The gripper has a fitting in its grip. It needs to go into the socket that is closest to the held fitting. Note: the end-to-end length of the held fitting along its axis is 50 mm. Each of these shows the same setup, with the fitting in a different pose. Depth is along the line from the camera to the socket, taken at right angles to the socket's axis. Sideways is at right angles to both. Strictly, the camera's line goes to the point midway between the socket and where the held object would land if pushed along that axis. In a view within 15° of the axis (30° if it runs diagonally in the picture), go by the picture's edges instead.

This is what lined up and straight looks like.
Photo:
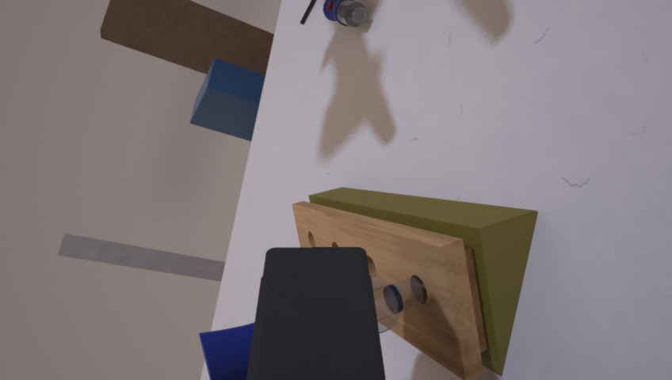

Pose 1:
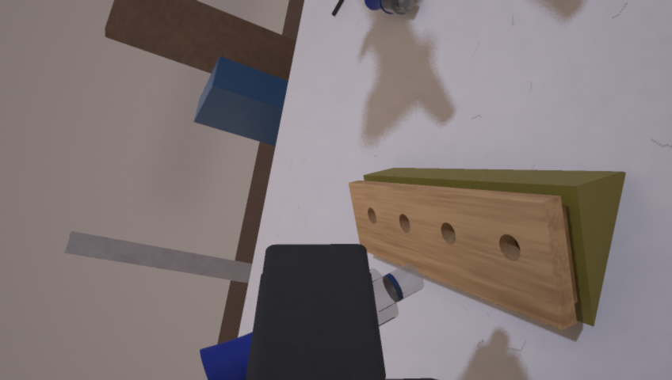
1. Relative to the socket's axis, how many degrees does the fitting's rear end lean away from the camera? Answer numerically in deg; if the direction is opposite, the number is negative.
7
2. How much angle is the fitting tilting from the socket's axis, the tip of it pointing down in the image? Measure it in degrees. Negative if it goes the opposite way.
-7
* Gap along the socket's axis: 28 mm

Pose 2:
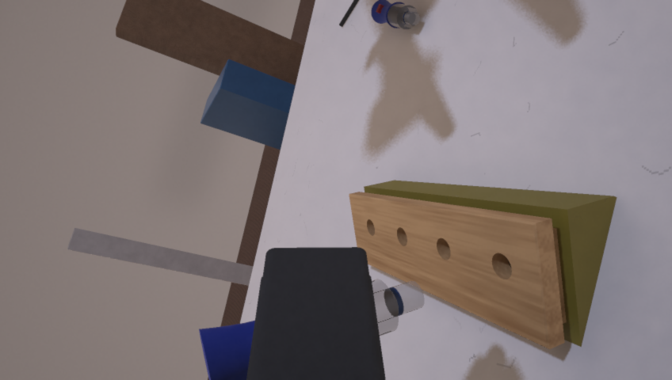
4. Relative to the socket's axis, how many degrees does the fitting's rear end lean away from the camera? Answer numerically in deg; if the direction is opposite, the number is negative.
0
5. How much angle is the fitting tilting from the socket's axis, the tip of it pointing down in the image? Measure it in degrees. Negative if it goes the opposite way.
0
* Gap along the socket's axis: 26 mm

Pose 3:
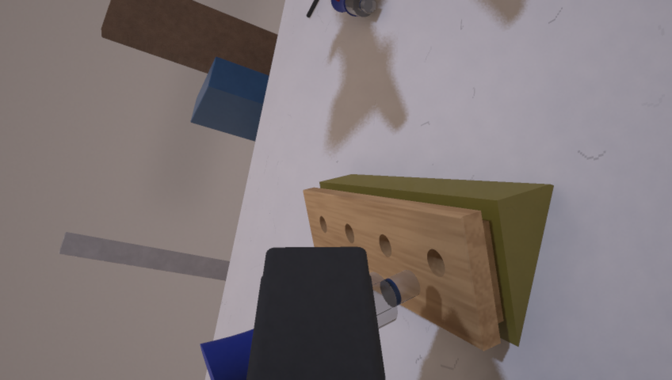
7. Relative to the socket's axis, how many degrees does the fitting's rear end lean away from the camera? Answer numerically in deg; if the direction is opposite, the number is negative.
-1
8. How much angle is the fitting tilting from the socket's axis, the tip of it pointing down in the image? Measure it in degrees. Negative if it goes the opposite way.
-5
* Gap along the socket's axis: 7 mm

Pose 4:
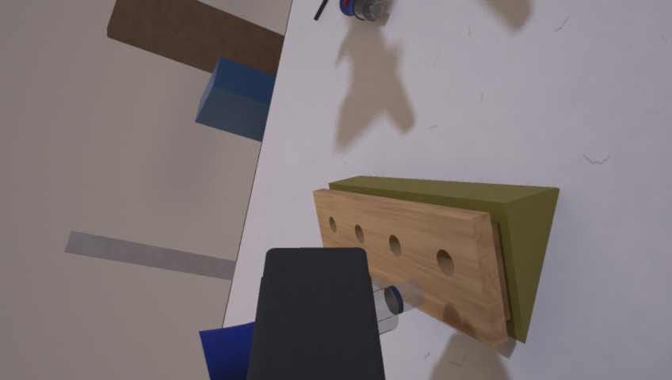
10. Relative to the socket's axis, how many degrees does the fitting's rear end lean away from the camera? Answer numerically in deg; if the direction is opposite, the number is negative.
0
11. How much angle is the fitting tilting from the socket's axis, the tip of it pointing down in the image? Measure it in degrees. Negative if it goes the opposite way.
1
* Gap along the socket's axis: 11 mm

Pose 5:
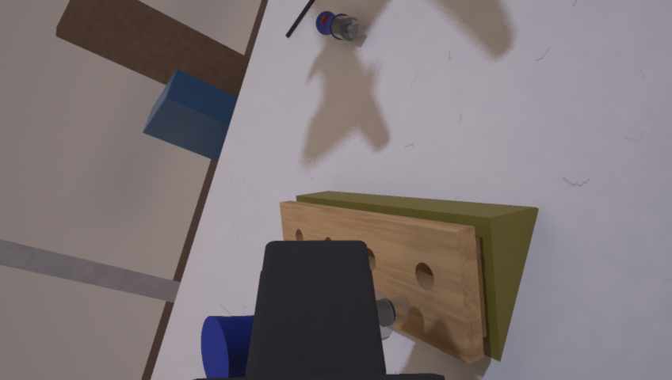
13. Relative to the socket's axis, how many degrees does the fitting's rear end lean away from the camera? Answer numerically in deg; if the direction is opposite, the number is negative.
-9
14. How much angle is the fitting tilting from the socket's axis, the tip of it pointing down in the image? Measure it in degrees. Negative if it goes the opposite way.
3
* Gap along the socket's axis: 5 mm

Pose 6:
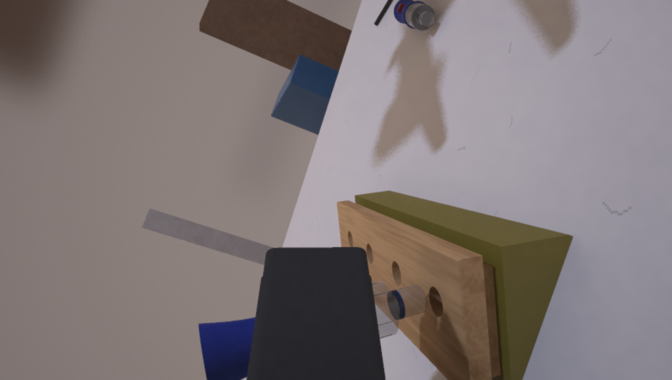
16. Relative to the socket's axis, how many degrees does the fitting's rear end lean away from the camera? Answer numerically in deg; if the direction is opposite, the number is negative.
-4
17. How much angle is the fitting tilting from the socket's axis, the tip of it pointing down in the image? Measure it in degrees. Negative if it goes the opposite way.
-4
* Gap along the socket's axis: 3 mm

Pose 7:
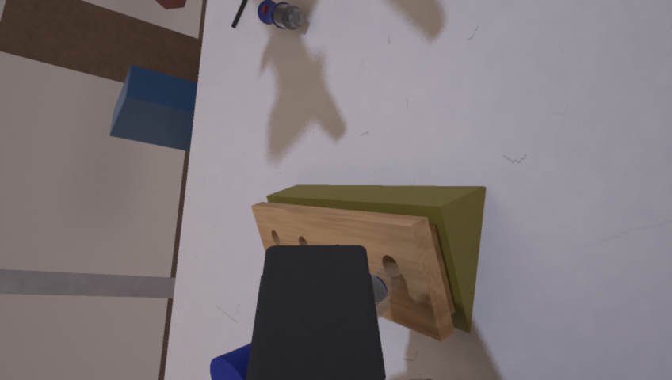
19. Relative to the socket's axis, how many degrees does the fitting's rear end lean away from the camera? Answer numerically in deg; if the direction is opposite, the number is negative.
-13
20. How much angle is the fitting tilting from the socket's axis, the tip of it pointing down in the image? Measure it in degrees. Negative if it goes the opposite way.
-5
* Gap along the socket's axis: 3 mm
